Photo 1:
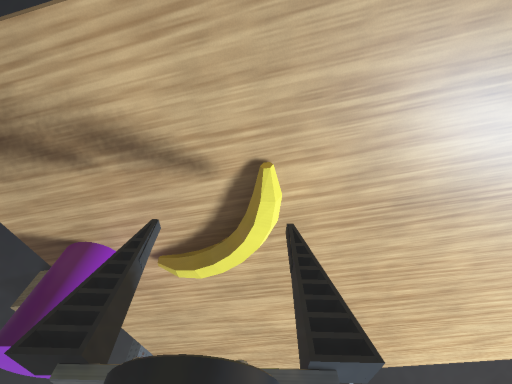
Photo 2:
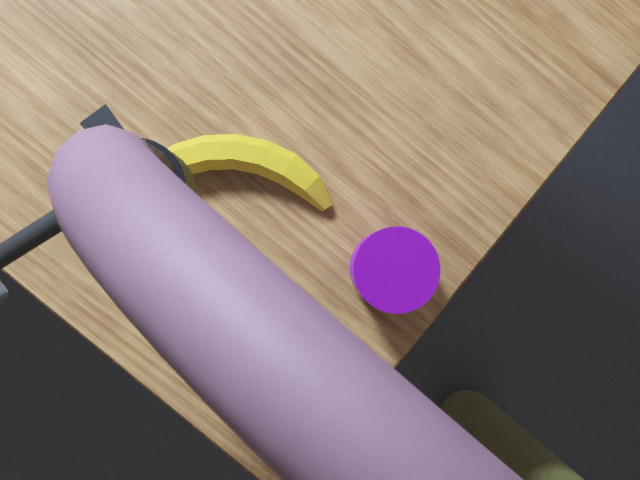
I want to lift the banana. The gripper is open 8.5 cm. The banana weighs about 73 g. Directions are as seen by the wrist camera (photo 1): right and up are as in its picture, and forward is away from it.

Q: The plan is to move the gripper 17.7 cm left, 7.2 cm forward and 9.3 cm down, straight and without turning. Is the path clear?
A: No.

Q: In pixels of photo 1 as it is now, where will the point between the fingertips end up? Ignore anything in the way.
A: [49, 312]

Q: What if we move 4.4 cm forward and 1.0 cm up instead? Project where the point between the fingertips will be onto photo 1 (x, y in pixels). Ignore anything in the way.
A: [230, 207]

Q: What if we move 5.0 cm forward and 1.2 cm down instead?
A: [230, 231]

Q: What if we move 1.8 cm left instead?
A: [196, 225]
